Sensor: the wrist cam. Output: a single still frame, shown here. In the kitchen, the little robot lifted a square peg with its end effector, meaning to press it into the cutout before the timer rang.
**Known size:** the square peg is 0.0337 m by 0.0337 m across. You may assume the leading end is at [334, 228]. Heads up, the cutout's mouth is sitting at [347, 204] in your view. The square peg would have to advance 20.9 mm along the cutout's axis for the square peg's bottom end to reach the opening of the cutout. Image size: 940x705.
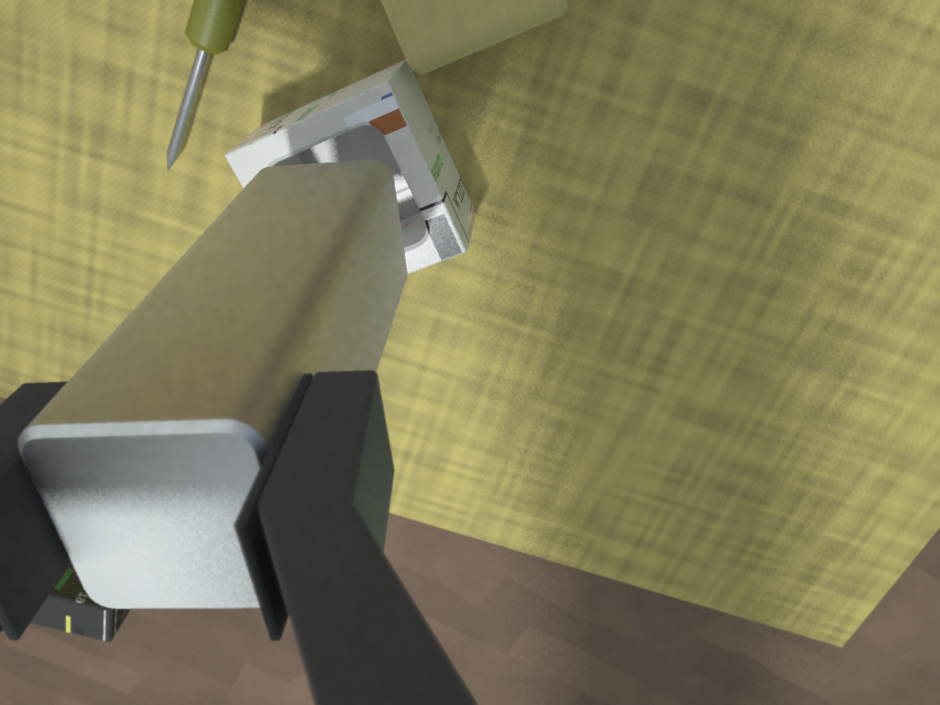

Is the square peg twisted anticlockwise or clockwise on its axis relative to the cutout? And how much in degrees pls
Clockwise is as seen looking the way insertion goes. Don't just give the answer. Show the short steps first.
Across its leading end, its midline runs from [272, 231] to [396, 224]
Matched to the cutout, that would run from [280, 249] to [390, 205]
So it's rolled about 18° clockwise
Answer: 18 deg clockwise
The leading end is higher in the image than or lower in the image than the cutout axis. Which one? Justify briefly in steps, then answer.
Leading end at [334, 228], cutout at [347, 204]
Gap along the axis ≈ 20.9 mm
Pushed straight in, it lands at [352, 200]
Its miss has a component of 4.2 px toward the top of the picture
Scale that way ≈ 3.59 px/mm
Offset = 4.2 / 3.59 = 1.2 mm
Answer: higher
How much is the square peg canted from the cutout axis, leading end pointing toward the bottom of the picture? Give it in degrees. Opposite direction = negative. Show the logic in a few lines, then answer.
Leading end at [334, 228]
50 mm back along its center line: [277, 327]
If it were straight, that would be at [274, 320]
The difference has a component of 7.5 px toward the bottom of the picture
At about 4.64 px/mm, that's 7.5 / 4.64 = 1.6 mm
Its back end leans asin(1.6 / 50) = 2° that way, so its leading end points toward the top of the picture
Answer: -2
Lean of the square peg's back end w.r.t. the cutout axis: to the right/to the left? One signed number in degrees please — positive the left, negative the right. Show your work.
Leading end at [334, 228]
50 mm back along its center line: [277, 327]
If it were straight, that would be at [274, 320]
The difference has a component of 2.2 px to the right
At about 5.07 px/mm, that's 2.2 / 5.07 = 0.4 mm
Its back end leans asin(0.4 / 50) = 0° that way
Answer: 0
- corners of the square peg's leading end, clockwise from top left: [258, 170], [387, 162], [405, 282], [285, 288]
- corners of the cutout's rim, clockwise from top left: [260, 170], [375, 119], [432, 238], [322, 280]
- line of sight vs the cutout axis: 23 deg
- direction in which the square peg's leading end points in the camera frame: [0.08, -0.52, 0.85]
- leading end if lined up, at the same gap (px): [329, 232]
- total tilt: 2 deg
